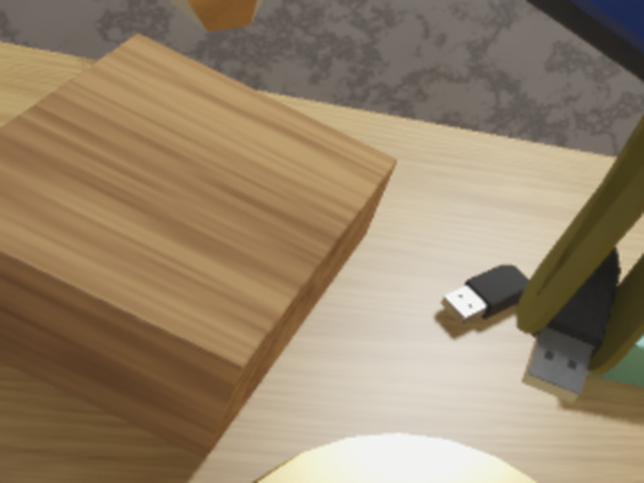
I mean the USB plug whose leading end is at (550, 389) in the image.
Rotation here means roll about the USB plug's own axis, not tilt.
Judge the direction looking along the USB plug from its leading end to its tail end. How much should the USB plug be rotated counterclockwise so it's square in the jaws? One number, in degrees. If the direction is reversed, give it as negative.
-15
